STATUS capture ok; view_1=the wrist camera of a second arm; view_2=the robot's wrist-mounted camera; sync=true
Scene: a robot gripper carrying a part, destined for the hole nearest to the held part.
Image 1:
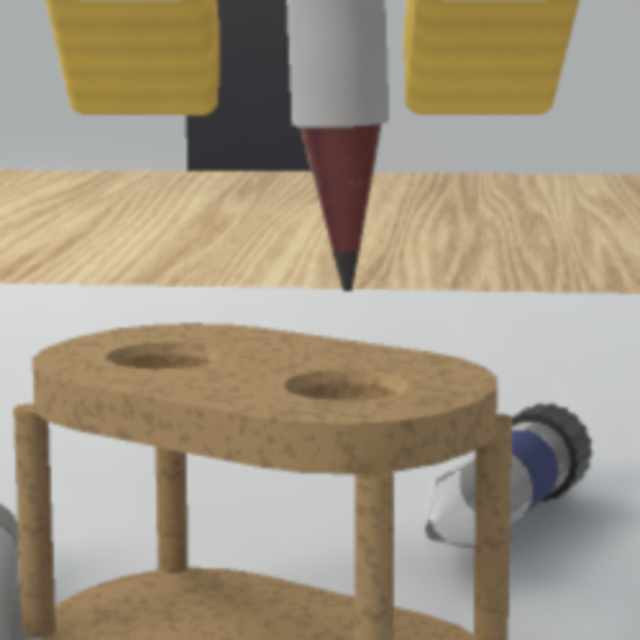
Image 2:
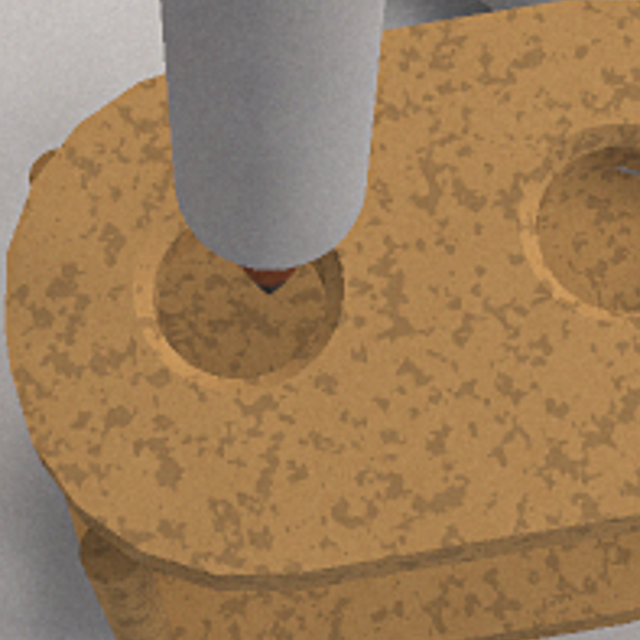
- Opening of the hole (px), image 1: (346, 384)
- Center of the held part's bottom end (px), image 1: (347, 291)
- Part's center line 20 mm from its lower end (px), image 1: (341, 144)
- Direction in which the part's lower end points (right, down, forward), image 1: [0.04, 0.98, 0.17]
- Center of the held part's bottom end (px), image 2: (269, 285)
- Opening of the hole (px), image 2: (238, 288)
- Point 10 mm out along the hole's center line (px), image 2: (232, 248)
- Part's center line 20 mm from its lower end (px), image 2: (270, 192)
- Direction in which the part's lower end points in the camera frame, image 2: [0.00, 0.44, 0.90]
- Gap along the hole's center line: 11.8 mm
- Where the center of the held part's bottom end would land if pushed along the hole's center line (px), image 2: (274, 330)
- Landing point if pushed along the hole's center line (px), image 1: (347, 376)

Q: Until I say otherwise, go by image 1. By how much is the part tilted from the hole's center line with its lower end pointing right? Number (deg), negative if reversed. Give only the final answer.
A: 2.2

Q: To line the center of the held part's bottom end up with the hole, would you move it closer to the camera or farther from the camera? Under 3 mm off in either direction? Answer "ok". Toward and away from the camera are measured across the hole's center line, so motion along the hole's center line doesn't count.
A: Closer

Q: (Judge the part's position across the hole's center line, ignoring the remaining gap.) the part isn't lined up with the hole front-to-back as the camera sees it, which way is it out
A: back, away from the camera

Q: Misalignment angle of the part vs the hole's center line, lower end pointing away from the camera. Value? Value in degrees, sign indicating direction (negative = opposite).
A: -0.8

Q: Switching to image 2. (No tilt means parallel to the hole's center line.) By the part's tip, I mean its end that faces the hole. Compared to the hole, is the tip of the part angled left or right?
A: Left.

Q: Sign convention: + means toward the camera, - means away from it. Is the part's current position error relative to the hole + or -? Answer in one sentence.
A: The error is +.

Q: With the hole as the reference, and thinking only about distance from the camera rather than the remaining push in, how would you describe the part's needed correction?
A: Further from the camera
